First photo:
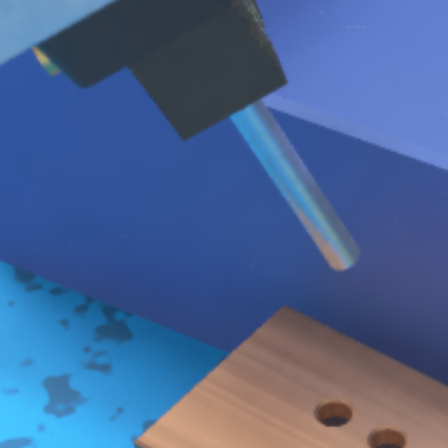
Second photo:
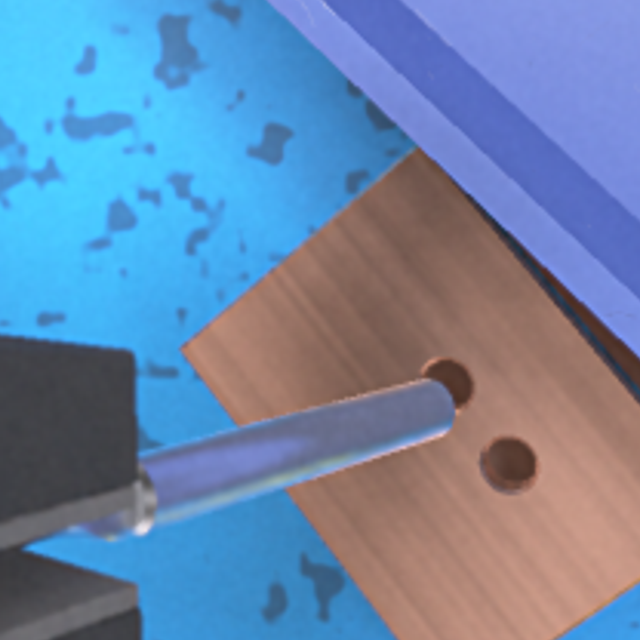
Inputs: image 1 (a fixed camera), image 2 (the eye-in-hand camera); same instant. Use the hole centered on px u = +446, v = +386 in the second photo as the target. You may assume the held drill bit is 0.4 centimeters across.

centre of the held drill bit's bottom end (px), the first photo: (346, 258)
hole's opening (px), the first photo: (334, 412)
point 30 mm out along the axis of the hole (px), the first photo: (321, 232)
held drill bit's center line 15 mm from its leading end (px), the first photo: (291, 176)
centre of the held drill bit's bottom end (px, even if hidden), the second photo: (433, 407)
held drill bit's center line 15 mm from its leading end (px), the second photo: (292, 448)
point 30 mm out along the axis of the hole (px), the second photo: (359, 479)
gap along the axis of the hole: 22.4 mm
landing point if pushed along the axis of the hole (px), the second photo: (483, 351)
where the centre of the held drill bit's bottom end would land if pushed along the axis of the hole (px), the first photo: (353, 390)
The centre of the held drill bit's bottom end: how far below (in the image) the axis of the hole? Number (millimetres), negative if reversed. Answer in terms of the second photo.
-3.2
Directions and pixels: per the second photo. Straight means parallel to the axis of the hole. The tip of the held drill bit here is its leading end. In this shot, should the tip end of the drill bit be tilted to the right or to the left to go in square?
It should be tilted to the left.
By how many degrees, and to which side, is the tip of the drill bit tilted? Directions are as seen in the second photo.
23° to the right
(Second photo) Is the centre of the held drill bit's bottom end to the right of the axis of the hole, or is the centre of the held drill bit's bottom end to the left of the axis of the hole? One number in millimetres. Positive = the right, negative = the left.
3.2
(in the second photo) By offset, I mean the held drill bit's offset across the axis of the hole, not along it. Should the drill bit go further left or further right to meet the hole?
left
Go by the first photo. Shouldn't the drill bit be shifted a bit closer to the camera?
Yes
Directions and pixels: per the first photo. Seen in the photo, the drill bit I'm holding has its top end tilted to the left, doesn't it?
Yes
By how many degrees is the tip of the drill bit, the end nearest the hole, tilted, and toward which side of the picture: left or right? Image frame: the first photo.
22° to the right
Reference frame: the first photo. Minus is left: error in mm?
2.7 mm
